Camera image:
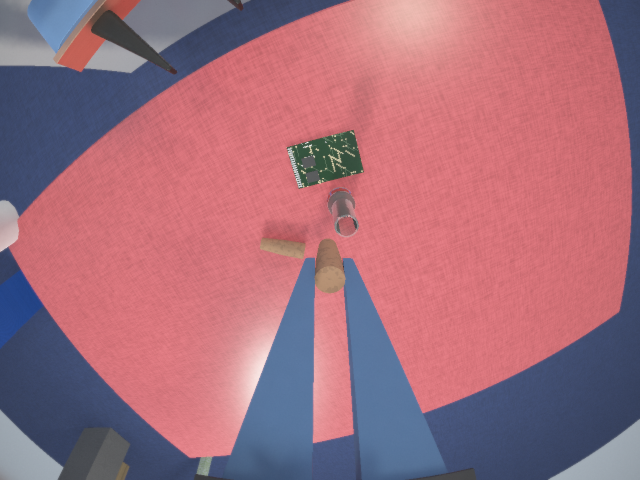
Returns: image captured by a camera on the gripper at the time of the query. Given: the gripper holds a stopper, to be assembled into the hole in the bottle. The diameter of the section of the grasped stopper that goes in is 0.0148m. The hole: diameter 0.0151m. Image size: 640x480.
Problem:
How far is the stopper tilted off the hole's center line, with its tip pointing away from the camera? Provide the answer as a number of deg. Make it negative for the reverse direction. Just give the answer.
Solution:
1
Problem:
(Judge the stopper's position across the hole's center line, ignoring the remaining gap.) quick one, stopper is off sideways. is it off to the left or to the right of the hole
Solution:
to the left
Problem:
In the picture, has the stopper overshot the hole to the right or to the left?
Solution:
It has overshot to the left.
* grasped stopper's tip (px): (327, 246)
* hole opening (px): (346, 226)
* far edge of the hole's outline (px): (347, 235)
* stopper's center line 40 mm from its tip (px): (329, 277)
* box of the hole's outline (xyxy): [336, 216, 356, 235]
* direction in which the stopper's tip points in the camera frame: [-0.01, -0.37, 0.93]
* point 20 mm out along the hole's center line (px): (349, 237)
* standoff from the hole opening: 33.3 mm
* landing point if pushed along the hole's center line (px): (326, 227)
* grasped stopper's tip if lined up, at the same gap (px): (351, 245)
